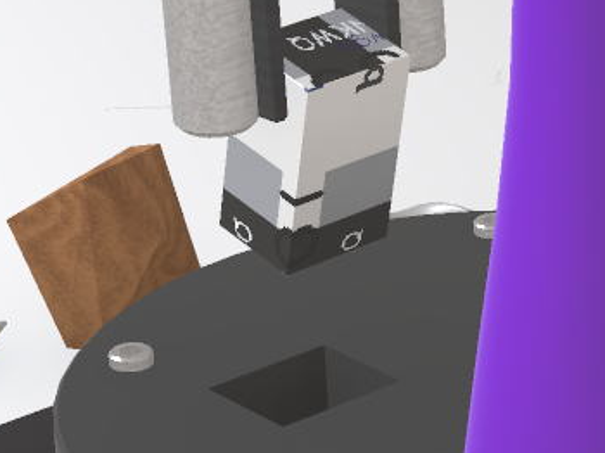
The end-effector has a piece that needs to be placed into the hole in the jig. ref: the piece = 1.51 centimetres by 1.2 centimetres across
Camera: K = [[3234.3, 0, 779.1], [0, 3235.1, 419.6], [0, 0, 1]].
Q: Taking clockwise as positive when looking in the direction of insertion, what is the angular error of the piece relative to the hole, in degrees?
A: -2°

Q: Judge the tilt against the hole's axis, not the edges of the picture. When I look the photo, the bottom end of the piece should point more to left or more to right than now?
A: right

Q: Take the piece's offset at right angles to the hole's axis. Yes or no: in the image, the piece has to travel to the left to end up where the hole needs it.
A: Yes

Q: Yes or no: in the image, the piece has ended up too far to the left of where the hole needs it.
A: No

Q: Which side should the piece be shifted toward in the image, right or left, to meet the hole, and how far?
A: Left, 1.0 mm

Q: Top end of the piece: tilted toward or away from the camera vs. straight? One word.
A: toward

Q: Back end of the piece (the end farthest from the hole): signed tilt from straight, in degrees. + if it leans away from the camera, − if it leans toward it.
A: -11°

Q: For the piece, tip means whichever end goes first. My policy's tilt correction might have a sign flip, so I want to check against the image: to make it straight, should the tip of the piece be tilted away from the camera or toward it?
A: The tip should be tilted toward the camera.
